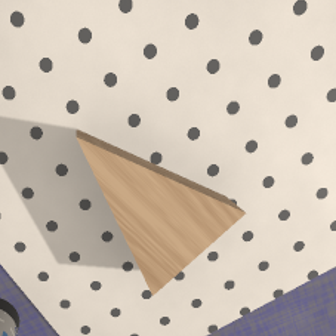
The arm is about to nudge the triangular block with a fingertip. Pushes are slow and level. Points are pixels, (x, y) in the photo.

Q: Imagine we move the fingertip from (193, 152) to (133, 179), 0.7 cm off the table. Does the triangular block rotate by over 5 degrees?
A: Yes
